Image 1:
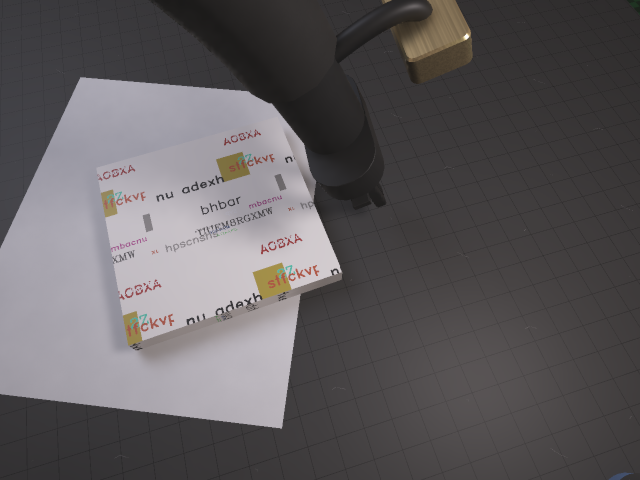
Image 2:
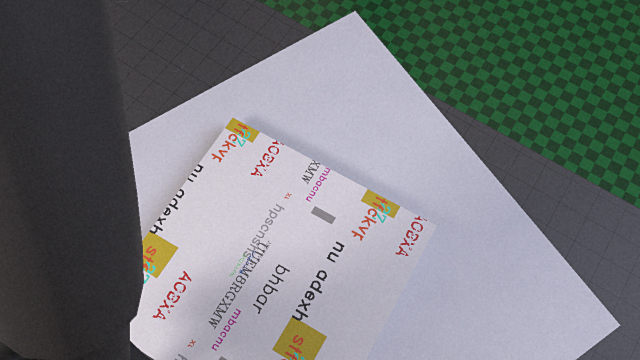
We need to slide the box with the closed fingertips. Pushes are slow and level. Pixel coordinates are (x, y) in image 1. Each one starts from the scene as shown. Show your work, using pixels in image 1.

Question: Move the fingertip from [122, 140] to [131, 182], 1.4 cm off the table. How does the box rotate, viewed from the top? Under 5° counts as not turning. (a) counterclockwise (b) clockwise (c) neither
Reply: Center of mass: [214, 221]
Looking along the push, its line passes 7.0 cm right of the center of mass.
Pushing on the right turns it counterclockwise.
Answer: a

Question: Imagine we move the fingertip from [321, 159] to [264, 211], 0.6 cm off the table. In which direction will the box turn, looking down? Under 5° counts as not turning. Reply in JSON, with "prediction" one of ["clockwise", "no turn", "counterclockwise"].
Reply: Center of mass: [214, 221]
Looking along the push, its line passes 2.8 cm left of the center of mass.
Pushing on the left turns it clockwise.
Answer: {"prediction": "clockwise"}

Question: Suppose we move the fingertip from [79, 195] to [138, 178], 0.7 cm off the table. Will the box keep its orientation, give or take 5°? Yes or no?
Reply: Center of mass: [214, 221]
Looking along the push, its line passes 8.1 cm left of the center of mass.
Pushing on the left turns it clockwise.
Answer: No

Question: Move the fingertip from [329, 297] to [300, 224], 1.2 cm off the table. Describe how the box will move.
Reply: Center of mass: [214, 221]
Looking along the push, its line passes 8.1 cm right of the center of mass.
Pushing on the right turns it counterclockwise.
Answer: It slides, and turns counterclockwise by about 20° (seen from above).

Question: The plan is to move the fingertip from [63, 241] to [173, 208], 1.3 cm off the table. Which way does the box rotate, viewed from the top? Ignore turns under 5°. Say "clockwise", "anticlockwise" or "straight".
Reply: Center of mass: [214, 221]
Looking along the push, its line passes 2.8 cm left of the center of mass.
Pushing on the left turns it clockwise.
Answer: clockwise
